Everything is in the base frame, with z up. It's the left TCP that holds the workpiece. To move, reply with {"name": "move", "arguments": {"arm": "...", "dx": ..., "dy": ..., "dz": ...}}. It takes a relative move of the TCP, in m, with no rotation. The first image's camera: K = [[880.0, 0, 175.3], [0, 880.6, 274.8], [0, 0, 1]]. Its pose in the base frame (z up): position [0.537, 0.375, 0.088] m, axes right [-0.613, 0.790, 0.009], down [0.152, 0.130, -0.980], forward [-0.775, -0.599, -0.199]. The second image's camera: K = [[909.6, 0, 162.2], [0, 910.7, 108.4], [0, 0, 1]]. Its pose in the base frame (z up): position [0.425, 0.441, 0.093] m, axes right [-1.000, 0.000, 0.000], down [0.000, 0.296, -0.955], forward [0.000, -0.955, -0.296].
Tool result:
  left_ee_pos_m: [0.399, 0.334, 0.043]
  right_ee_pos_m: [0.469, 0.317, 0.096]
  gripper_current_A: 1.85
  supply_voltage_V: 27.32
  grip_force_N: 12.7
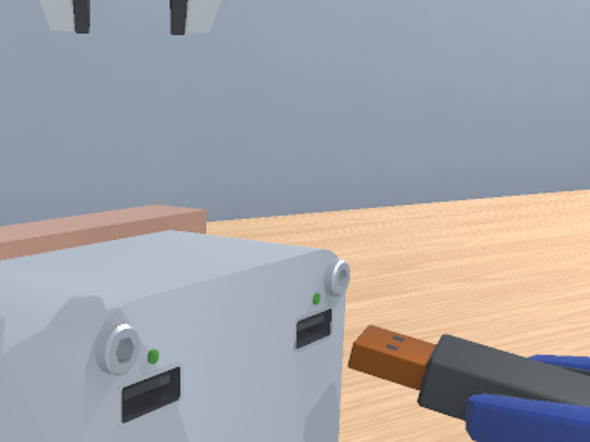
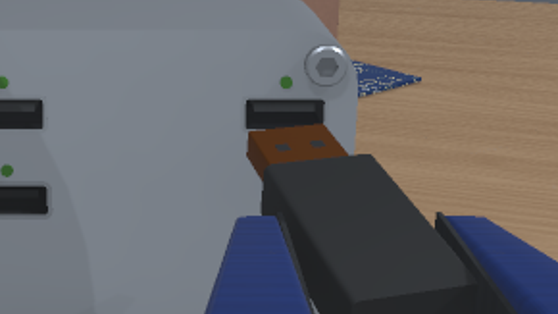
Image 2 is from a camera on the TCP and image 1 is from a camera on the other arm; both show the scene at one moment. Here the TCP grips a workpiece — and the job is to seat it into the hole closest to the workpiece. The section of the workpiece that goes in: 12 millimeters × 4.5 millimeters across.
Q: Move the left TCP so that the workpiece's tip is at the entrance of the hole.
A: {"name": "move", "arguments": {"arm": "left", "dx": -0.001, "dy": -0.009, "dz": 0.001}}
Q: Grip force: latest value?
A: 12.7 N
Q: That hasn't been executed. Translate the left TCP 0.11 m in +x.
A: {"name": "move", "arguments": {"arm": "left", "dx": 0.110, "dy": 0.000, "dz": 0.000}}
